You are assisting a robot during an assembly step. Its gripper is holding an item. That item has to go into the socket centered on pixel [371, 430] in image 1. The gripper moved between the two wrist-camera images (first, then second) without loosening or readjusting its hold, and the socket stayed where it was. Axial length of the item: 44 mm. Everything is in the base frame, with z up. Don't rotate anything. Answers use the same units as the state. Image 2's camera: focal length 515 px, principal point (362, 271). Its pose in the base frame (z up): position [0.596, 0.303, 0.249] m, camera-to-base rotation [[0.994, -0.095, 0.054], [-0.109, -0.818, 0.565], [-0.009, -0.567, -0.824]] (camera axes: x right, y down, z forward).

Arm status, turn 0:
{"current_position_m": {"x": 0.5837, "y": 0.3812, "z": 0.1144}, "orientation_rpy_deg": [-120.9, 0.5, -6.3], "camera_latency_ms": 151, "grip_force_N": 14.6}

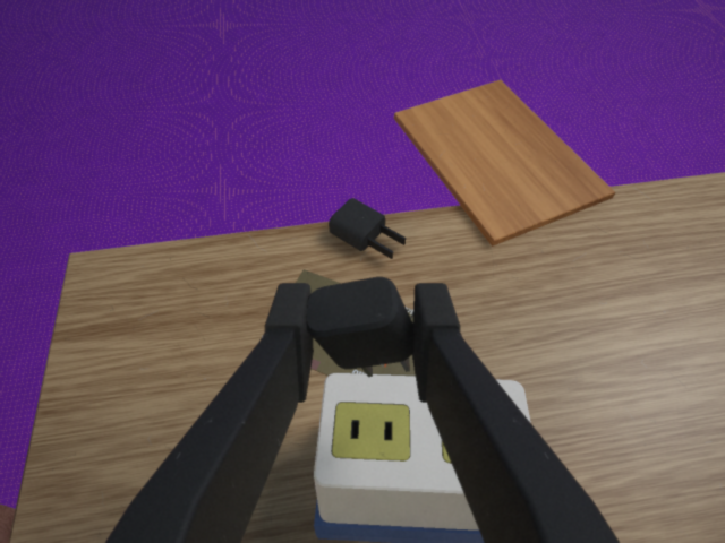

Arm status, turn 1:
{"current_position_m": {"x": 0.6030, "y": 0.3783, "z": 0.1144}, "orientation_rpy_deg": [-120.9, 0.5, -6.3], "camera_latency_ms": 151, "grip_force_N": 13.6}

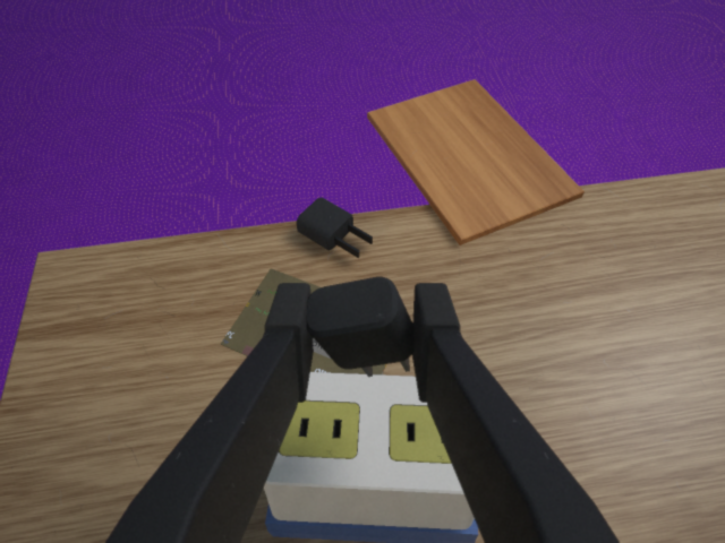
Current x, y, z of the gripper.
{"x": 0.6030, "y": 0.3783, "z": 0.1144}
